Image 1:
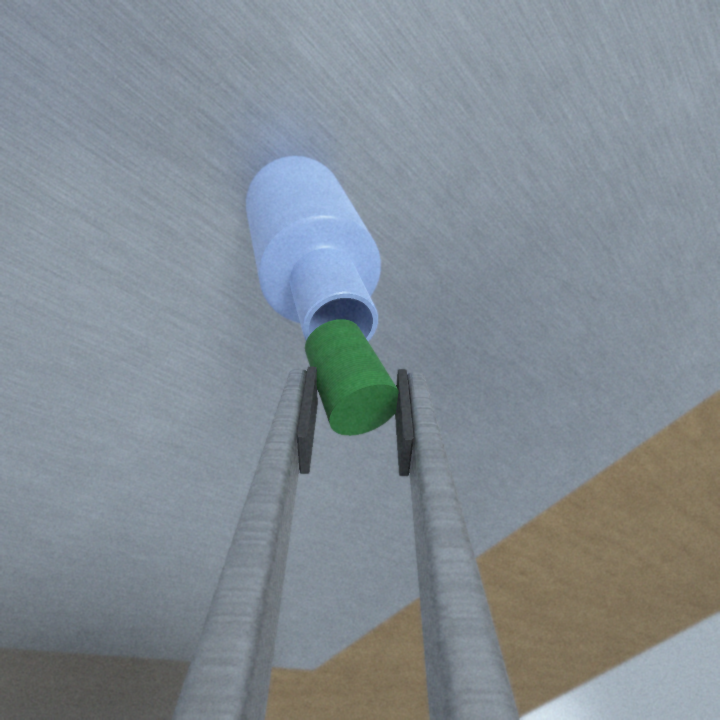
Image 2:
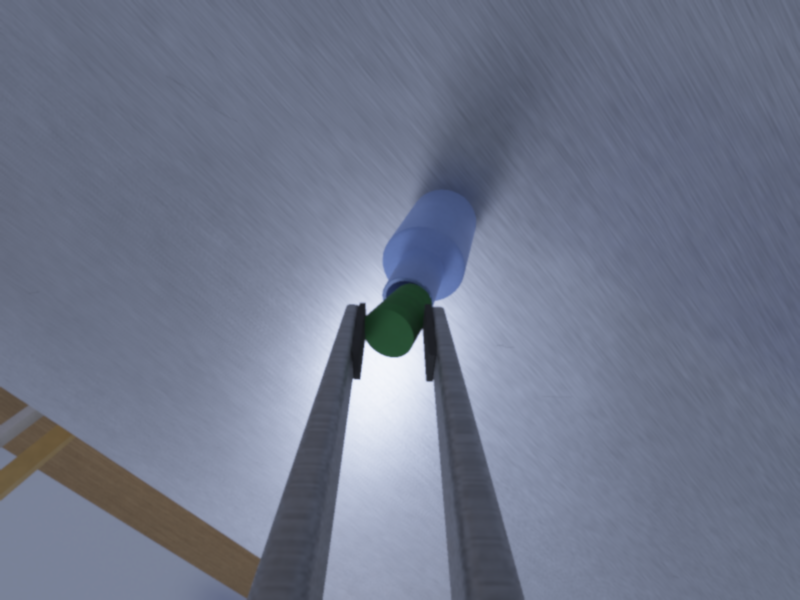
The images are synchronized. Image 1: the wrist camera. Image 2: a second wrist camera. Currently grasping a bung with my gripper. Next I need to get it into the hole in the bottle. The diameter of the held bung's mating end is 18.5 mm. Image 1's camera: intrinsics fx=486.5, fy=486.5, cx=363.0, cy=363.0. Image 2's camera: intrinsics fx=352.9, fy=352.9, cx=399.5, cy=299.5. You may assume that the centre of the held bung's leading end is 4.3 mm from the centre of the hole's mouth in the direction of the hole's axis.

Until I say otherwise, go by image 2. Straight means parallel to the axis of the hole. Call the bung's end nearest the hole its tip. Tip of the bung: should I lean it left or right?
Left.
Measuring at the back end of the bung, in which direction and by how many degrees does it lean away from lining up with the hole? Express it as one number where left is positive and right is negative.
+8°
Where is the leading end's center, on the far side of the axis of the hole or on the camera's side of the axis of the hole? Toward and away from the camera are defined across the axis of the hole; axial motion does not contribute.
Camera's side
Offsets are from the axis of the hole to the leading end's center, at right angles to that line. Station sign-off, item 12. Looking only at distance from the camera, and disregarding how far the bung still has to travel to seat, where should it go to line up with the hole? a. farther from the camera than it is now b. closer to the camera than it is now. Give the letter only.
a
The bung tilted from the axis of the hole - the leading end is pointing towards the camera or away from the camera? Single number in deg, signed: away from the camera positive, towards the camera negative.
5
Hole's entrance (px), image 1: (341, 325)
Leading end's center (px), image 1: (333, 342)
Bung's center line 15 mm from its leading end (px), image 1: (351, 379)
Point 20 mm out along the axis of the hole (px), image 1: (358, 369)
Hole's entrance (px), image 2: (407, 300)
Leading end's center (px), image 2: (412, 302)
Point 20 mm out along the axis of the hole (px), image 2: (394, 328)
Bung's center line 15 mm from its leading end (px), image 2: (399, 319)
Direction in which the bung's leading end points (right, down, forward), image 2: [0.37, -0.41, 0.83]
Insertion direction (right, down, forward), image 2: [0.26, -0.54, 0.80]
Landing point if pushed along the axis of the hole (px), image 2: (415, 297)
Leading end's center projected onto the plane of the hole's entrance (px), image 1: (330, 333)
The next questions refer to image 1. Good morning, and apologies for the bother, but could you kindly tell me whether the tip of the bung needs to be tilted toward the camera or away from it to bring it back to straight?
Away
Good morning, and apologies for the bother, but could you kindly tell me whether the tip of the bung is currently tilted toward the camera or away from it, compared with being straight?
Toward
